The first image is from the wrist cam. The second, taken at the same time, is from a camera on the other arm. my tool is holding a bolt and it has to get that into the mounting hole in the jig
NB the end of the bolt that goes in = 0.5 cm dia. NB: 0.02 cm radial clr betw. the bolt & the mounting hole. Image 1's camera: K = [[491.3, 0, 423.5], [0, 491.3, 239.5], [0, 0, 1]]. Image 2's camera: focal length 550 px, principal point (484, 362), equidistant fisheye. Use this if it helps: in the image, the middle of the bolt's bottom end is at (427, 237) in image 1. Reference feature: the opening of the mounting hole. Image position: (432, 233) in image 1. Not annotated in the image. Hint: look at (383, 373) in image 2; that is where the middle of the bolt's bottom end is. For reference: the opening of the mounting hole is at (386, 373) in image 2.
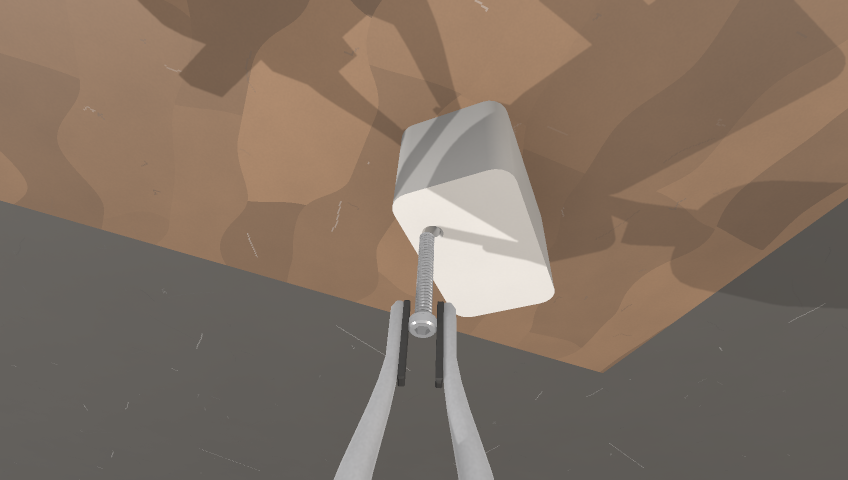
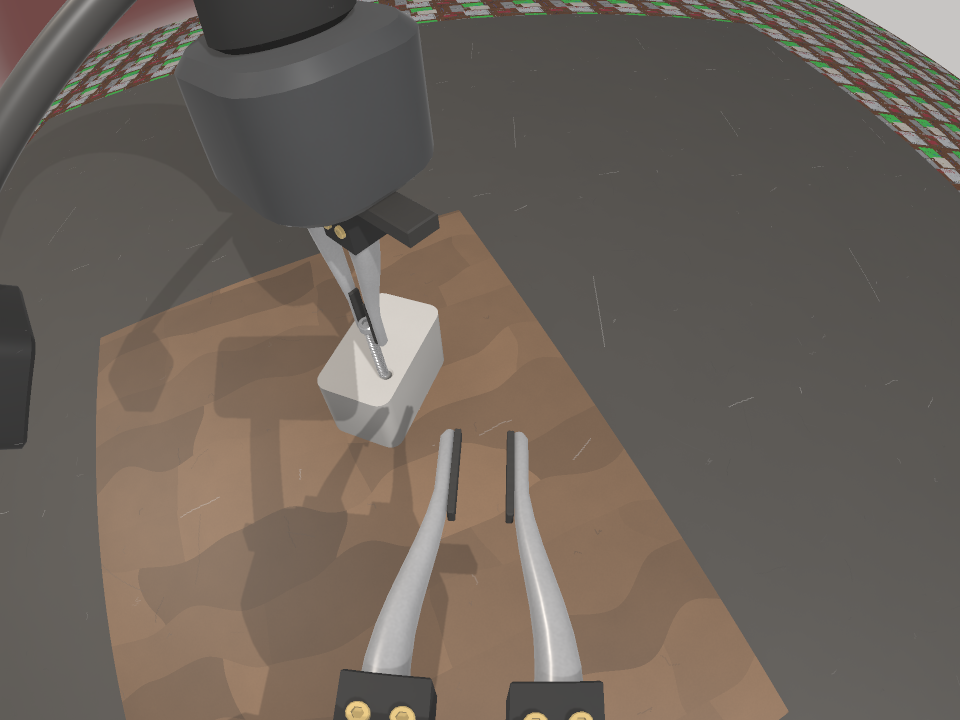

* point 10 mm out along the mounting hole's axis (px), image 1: (431, 255)
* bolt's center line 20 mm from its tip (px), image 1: (424, 282)
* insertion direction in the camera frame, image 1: [0.05, -0.71, 0.70]
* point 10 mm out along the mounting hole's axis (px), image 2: (382, 361)
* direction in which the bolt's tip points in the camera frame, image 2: [0.05, 0.59, 0.80]
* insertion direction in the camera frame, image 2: [0.02, 0.61, 0.79]
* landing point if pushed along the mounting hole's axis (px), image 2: (385, 378)
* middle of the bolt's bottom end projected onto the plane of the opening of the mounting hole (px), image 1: (427, 228)
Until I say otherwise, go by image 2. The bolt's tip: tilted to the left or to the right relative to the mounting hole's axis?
right
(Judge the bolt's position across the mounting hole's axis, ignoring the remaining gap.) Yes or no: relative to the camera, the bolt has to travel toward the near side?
No
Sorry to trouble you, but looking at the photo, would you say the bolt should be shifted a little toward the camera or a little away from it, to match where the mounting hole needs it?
away
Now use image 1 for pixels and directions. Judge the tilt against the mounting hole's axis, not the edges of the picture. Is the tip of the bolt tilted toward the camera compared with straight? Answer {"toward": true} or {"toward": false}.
{"toward": false}
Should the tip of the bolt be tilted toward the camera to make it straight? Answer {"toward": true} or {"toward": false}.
{"toward": true}
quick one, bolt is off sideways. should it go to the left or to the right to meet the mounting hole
to the right
